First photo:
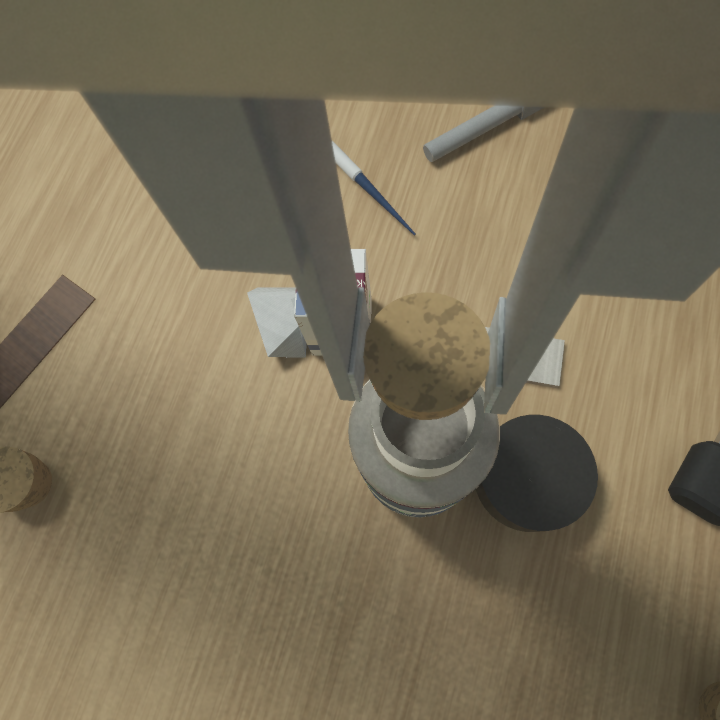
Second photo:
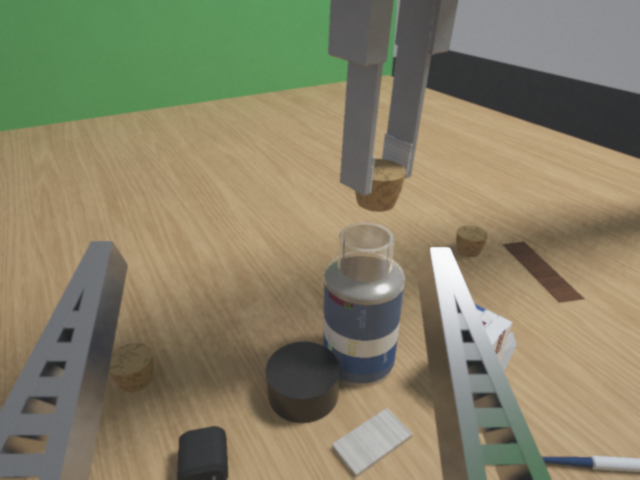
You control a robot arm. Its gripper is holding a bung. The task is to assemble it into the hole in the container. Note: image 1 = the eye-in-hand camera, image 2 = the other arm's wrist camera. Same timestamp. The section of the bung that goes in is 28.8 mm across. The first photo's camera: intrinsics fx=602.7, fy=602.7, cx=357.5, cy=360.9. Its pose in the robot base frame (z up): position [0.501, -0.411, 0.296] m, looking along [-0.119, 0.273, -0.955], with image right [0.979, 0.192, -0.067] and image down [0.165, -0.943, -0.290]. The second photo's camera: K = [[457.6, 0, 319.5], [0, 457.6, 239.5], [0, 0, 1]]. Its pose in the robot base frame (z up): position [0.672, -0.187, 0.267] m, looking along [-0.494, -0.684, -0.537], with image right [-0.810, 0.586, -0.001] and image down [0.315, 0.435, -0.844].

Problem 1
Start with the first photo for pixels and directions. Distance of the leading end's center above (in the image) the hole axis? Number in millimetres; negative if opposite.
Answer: 4

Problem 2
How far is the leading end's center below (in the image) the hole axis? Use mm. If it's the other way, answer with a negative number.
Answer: -4

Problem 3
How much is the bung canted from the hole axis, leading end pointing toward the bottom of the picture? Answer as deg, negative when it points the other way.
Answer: 2

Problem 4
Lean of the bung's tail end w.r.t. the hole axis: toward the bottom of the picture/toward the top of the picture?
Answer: Up

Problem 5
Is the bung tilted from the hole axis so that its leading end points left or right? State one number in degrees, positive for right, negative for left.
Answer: 1
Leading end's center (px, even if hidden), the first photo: (424,378)
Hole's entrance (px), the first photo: (427,411)
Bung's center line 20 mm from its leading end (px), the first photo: (426,353)
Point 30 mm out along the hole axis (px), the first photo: (431,387)
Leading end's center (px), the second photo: (375,202)
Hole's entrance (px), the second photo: (366,236)
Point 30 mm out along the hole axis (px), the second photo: (369,194)
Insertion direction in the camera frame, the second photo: [0.00, 0.84, 0.54]
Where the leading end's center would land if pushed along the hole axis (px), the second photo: (373,237)
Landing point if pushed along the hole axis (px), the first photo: (421,399)
